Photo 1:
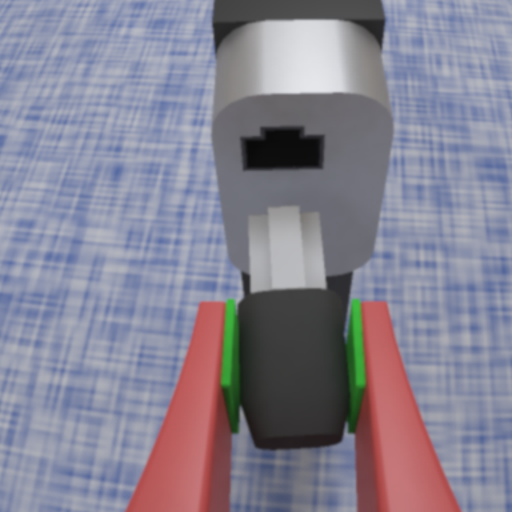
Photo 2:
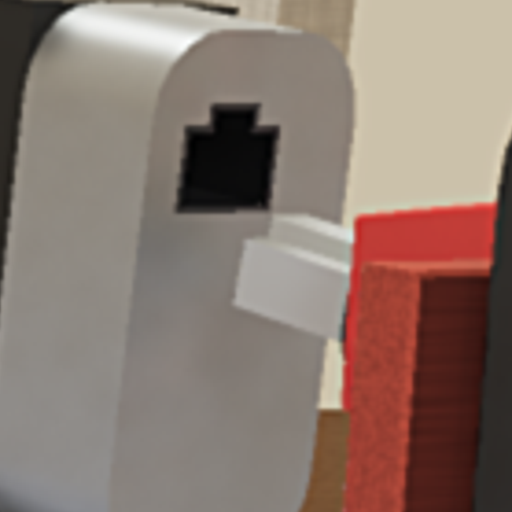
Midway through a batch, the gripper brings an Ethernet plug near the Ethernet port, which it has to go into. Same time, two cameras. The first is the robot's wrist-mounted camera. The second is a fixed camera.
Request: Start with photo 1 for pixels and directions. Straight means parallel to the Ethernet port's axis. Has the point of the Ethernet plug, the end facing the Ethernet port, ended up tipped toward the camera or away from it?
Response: Toward the camera
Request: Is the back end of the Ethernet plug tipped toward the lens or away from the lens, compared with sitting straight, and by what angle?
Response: Away from the lens, 4.1°
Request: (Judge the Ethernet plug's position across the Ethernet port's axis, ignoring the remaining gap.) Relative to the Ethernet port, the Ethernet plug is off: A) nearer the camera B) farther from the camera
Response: B
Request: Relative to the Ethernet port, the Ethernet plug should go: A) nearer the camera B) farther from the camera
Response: A
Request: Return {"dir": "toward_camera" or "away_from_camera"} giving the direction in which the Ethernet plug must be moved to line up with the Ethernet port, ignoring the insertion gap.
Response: {"dir": "toward_camera"}
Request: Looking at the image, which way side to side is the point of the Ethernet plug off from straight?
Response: Left
